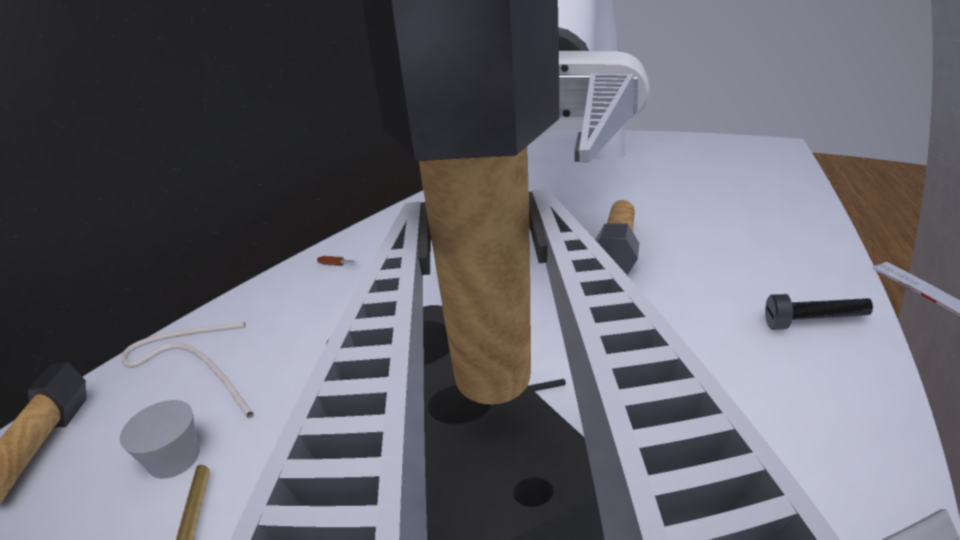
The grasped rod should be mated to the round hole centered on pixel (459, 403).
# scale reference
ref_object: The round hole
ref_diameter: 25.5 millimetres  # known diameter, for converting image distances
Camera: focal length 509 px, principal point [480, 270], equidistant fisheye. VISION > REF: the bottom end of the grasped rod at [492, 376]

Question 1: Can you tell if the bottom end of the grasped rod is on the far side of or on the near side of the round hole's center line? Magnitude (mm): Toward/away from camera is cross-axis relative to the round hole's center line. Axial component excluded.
near side, 25 mm

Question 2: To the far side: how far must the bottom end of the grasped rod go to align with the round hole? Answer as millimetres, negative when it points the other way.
25

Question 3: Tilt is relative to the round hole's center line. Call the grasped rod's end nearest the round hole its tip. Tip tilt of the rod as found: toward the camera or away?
As found, the tip is tilted 16° away from the camera.

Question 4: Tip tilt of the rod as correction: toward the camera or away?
As correction, the tip should be tilted 16° toward the camera.
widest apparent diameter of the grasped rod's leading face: 67 px
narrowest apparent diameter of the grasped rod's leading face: 52 px
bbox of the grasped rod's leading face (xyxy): [459, 351, 526, 402]
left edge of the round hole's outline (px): [427, 407]
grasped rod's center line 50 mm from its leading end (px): [481, 252]
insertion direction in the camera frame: [0.11, 0.91, 0.39]
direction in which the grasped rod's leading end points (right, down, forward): [0.07, 0.77, 0.63]
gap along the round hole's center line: 28 mm
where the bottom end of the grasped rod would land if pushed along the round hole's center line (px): [500, 439]
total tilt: 16 degrees
